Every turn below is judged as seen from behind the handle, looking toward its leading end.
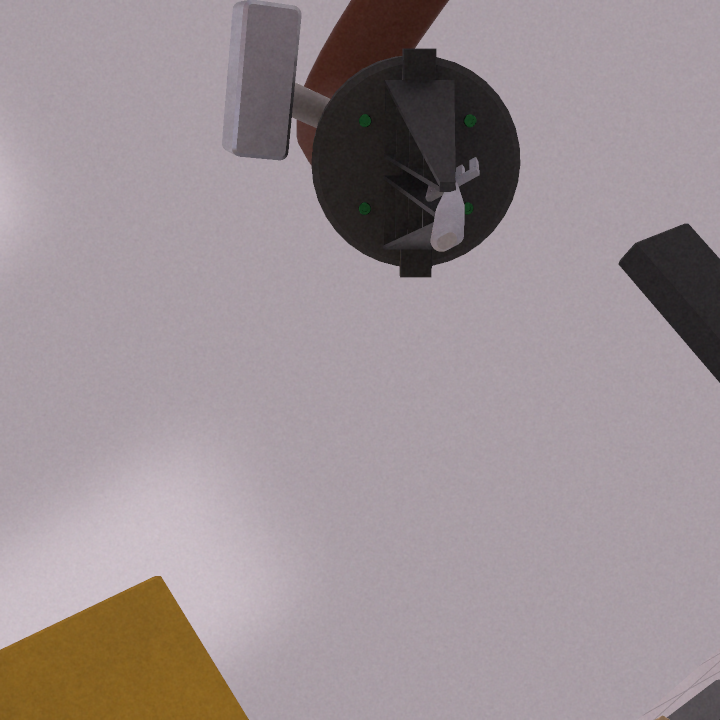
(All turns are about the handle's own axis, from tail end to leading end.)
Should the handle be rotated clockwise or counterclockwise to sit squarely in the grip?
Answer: Counterclockwise
